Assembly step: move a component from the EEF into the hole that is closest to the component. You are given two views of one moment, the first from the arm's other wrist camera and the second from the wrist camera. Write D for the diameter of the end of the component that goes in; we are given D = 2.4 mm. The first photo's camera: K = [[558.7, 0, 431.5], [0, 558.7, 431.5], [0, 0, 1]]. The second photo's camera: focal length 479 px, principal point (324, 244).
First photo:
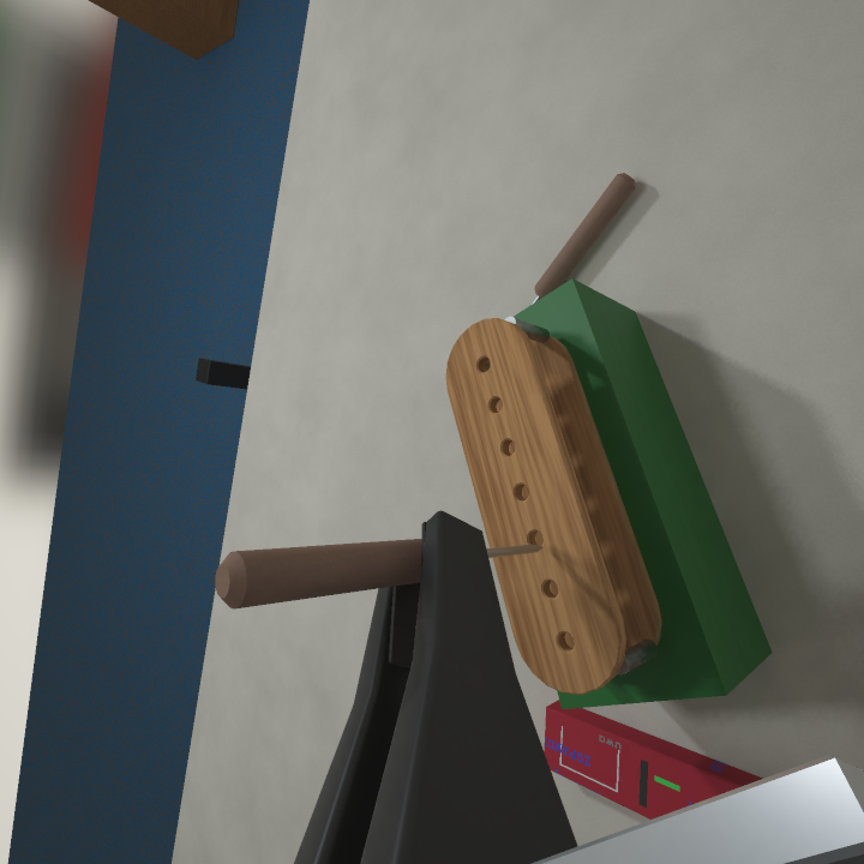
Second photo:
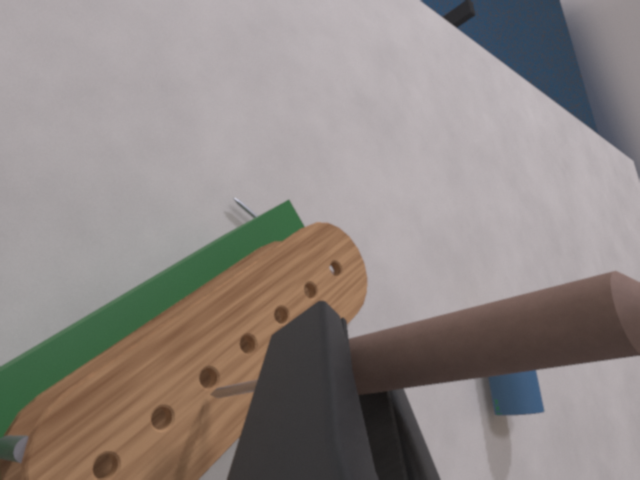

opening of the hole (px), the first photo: (535, 539)
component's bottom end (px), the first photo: (542, 547)
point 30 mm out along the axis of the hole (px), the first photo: (470, 548)
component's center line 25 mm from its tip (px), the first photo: (486, 553)
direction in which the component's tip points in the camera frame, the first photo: [0.71, 0.08, 0.70]
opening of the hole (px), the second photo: (209, 377)
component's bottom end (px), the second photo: (210, 394)
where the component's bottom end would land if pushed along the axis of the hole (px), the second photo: (206, 394)
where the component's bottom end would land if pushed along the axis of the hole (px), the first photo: (546, 546)
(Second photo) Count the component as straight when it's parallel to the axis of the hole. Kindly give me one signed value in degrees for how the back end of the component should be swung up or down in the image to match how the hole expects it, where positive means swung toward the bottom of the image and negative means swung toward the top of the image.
+3°
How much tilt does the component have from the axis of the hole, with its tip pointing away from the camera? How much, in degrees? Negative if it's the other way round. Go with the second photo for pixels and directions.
-1
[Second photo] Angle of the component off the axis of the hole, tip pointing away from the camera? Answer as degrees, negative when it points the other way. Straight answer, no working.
-1
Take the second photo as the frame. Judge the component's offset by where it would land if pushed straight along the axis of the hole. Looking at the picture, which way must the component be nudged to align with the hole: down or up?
Up
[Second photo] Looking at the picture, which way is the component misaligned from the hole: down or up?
Down
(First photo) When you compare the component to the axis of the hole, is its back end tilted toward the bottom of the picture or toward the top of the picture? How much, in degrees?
2 degrees up
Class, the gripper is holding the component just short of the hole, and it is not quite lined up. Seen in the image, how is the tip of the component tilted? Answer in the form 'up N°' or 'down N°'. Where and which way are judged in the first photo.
down 2°
